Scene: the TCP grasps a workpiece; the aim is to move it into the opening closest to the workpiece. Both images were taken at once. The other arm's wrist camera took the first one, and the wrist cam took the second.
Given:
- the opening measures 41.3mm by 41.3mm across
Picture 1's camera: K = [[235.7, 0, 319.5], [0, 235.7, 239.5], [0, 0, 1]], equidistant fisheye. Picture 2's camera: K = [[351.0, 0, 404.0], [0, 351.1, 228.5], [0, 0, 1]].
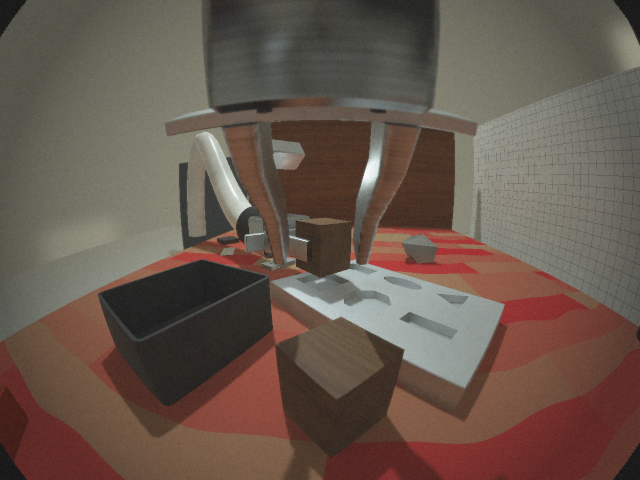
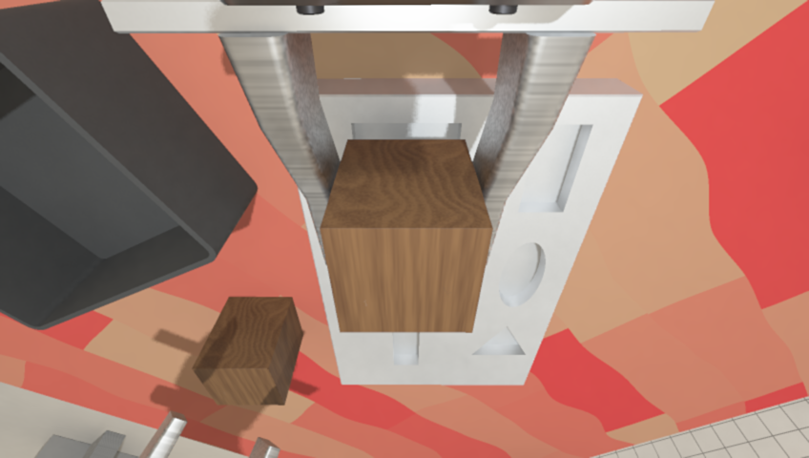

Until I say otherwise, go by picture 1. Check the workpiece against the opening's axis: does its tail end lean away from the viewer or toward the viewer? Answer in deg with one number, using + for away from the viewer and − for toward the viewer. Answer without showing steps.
0.0
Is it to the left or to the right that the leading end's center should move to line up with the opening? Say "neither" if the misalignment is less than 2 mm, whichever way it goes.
neither
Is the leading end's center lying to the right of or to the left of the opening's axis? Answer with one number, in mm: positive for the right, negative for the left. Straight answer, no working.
0
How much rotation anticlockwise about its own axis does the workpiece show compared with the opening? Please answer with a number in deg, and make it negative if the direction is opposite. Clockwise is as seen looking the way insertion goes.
0.0
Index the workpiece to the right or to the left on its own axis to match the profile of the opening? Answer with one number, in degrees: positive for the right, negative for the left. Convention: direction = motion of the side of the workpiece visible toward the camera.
0.0
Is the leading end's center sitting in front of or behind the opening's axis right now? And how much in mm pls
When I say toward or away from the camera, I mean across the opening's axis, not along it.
0 mm
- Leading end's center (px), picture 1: [322, 267]
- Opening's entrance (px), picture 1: [322, 280]
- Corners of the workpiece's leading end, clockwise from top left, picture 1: [295, 266], [324, 259], [350, 268], [320, 277]
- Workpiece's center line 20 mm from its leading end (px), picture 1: [322, 249]
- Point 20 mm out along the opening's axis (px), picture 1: [322, 262]
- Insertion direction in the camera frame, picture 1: [-0.01, 0.98, 0.21]
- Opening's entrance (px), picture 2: [406, 172]
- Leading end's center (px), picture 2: [406, 189]
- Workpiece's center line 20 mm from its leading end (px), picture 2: [406, 221]
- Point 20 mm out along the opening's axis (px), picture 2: [406, 199]
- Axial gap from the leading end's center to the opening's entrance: 14 mm
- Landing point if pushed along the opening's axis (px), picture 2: [406, 171]
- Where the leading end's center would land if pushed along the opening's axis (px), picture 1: [322, 280]
